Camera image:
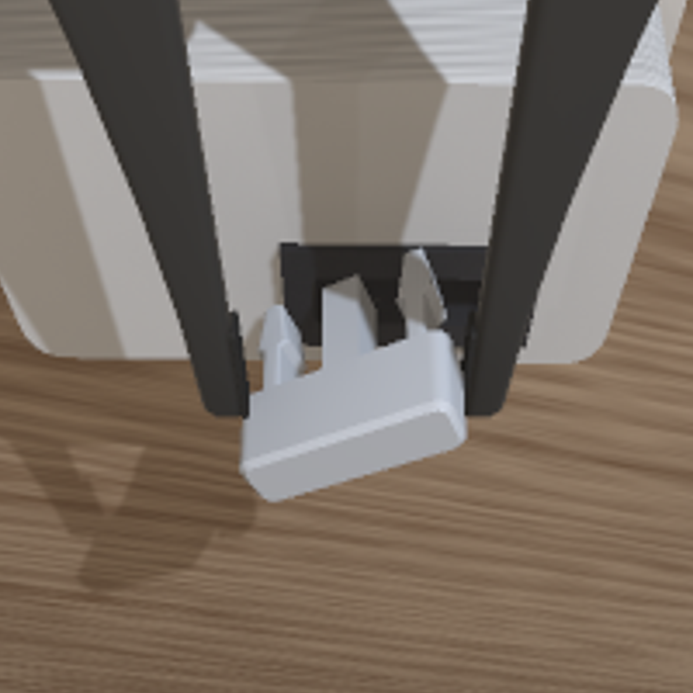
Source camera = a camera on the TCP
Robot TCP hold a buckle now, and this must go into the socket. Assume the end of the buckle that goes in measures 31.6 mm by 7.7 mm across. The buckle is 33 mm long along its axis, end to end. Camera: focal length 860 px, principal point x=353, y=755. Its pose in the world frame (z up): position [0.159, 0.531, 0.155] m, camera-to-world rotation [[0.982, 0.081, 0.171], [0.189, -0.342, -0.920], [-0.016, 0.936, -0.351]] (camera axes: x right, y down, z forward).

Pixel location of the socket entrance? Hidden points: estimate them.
x=409, y=302

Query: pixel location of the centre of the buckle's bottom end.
x=350, y=297

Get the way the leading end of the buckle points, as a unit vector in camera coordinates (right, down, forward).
[0.00, -0.94, 0.35]

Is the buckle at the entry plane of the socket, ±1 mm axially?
yes

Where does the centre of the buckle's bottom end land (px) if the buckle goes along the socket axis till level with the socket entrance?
x=350, y=295

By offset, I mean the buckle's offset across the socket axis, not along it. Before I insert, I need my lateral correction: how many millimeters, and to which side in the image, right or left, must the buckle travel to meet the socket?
10.1 mm, right

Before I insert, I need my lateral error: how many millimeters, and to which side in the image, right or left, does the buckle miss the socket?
10.1 mm, left

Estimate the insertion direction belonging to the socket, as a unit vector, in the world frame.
[0.00, 0.00, -1.00]

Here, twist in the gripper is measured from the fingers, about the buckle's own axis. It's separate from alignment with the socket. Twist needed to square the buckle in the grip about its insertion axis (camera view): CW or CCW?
CW

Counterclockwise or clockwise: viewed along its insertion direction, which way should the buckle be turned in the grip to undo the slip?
It should be turned clockwise in the grip.

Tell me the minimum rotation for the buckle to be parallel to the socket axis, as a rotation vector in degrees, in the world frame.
[0, -1, 0]

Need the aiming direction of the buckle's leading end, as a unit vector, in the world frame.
[-0.02, 0.00, -1.00]

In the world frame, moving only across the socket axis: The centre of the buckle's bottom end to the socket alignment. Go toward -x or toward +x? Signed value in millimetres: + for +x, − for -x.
10.1

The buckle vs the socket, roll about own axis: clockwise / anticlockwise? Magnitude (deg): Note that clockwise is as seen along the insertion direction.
24° anticlockwise

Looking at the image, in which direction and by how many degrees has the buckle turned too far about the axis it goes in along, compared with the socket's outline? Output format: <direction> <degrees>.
counterclockwise 24

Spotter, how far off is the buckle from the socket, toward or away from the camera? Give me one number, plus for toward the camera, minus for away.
+1.4 mm

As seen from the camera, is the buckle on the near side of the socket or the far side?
near

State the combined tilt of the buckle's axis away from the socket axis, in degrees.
1
